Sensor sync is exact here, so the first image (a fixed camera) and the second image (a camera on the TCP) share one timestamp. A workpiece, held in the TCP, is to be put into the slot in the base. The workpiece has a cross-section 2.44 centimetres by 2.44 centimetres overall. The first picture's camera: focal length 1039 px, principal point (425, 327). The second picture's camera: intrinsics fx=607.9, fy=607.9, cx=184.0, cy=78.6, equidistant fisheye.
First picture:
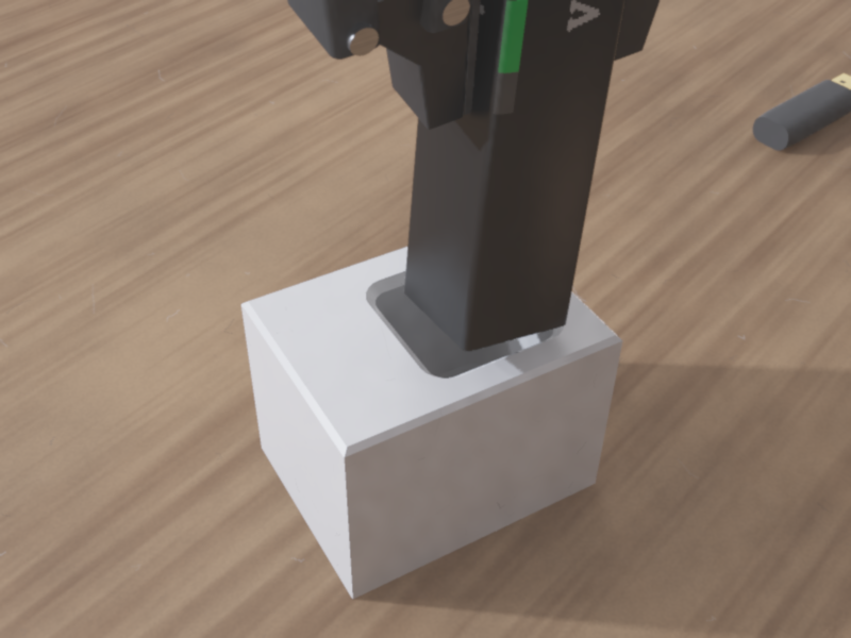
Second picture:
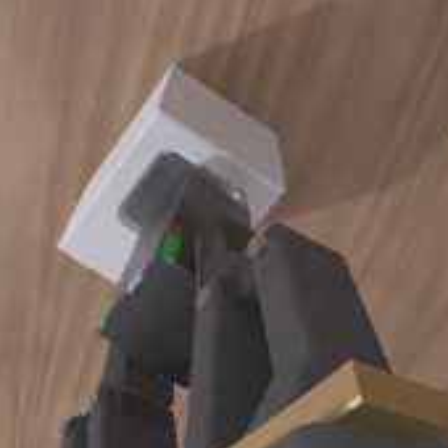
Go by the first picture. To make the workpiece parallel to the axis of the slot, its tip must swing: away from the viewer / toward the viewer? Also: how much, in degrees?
Away, 10 degrees
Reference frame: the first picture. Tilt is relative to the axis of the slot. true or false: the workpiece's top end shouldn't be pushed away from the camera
true
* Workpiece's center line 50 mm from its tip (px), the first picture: (515, 64)
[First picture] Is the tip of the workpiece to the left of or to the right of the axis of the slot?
Right
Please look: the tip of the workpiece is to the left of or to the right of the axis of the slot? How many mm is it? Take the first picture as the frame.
Right, 4 mm
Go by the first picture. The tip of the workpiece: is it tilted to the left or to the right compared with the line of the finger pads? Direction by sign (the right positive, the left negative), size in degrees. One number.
-13
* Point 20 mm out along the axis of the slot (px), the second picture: (175, 243)
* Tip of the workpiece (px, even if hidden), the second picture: (197, 219)
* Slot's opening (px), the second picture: (181, 208)
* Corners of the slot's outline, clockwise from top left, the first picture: (368, 290), (485, 248), (562, 326), (438, 376)
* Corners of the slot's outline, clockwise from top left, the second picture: (168, 149), (246, 200), (193, 262), (118, 216)
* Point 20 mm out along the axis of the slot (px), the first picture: (467, 229)
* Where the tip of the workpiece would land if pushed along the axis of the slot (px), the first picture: (482, 320)
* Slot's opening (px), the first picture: (463, 308)
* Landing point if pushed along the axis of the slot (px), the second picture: (197, 214)
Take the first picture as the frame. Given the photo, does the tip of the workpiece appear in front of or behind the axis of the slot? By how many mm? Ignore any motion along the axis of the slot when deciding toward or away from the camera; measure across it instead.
In front, 3 mm
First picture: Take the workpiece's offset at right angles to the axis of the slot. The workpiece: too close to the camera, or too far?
Too close
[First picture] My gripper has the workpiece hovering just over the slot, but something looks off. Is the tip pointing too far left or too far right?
Too far left.
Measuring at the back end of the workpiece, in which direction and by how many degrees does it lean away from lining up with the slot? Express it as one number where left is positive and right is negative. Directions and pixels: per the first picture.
-3°
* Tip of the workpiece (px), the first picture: (483, 309)
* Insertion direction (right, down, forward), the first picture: [-0.01, 0.74, 0.68]
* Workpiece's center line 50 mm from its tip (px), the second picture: (181, 293)
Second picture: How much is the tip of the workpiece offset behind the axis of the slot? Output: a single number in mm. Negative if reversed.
1
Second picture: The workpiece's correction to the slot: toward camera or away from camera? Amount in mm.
Toward camera, 1 mm.
